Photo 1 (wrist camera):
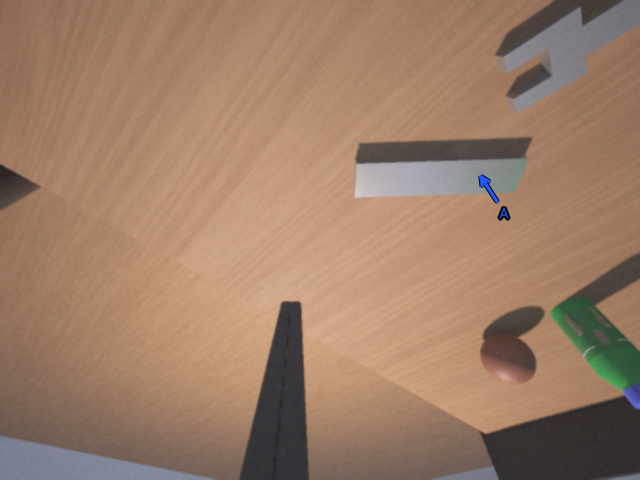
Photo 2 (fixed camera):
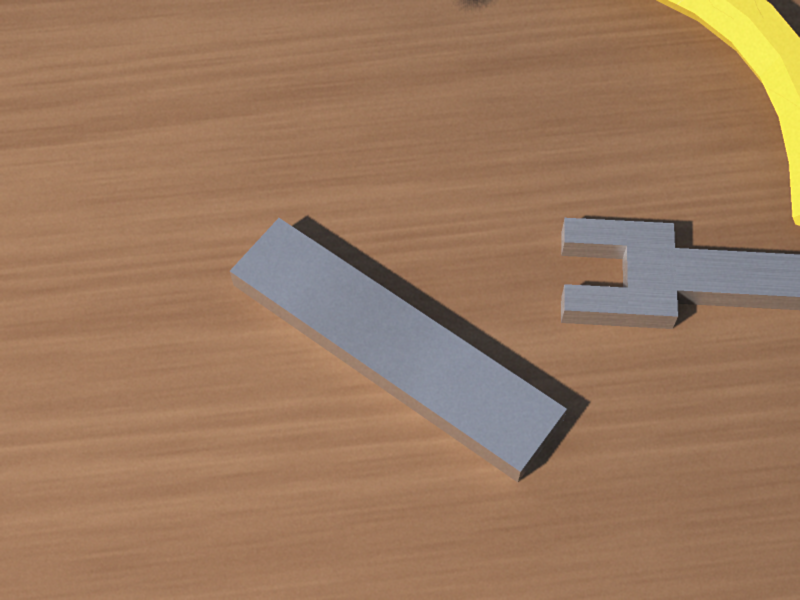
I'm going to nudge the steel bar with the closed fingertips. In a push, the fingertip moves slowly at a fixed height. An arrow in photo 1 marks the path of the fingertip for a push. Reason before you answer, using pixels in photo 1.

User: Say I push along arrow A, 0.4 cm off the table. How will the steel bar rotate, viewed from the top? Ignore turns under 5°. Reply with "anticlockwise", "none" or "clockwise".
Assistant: Center of mass: [436, 175]
Path: [496, 201] to [481, 176]
Looking along the push, its line passes 2.8 cm right of the center of mass.
Pushing on the right turns it counterclockwise.
Answer: anticlockwise
